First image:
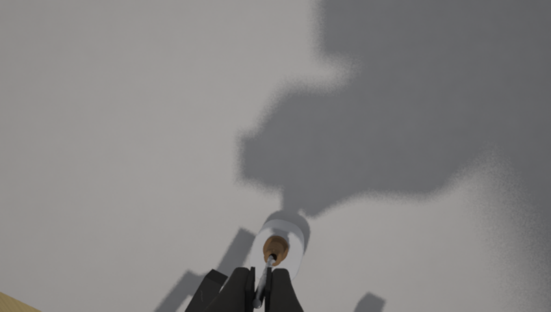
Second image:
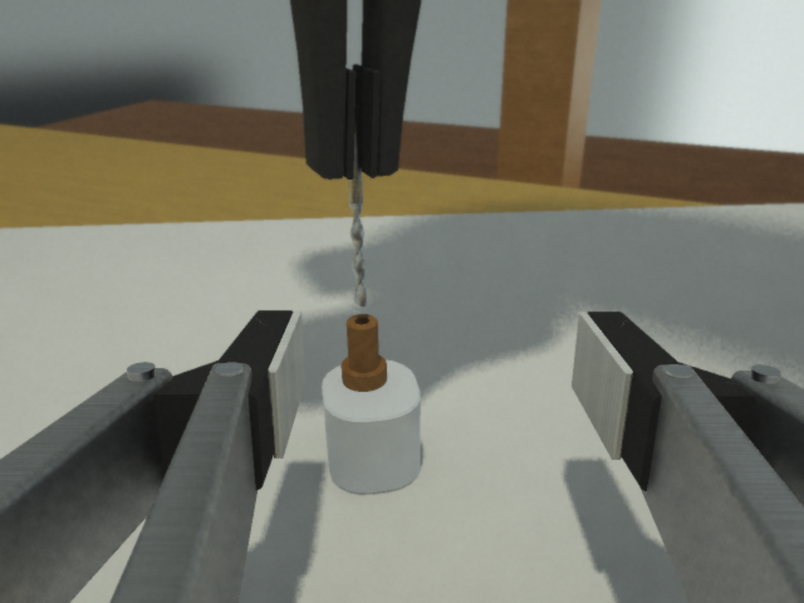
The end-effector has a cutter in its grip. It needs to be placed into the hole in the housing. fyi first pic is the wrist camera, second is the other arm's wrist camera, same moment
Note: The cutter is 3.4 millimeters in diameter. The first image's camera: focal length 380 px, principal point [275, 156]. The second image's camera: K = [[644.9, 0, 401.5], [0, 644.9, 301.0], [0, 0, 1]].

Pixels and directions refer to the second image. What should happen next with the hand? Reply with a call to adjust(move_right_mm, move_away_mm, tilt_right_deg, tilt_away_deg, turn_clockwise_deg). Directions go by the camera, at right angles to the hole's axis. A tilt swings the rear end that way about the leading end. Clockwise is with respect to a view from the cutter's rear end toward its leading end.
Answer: adjust(0.2, -0.5, 0, 0, 0)
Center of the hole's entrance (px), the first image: [272, 257]
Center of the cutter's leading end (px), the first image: [272, 259]
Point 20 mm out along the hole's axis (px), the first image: [268, 271]
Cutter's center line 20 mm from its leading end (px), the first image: [267, 273]
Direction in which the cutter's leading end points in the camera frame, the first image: [0.08, 0.00, 1.00]
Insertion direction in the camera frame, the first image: [0.08, 0.00, 1.00]
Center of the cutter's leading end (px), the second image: [360, 304]
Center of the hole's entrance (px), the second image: [361, 320]
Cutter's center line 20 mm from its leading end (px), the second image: [357, 231]
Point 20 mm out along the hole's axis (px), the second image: [358, 249]
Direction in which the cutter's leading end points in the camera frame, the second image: [0.01, 0.89, 0.46]
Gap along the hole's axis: 4.4 mm
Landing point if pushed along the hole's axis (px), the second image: [361, 319]
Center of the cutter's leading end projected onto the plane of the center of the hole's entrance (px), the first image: [272, 256]
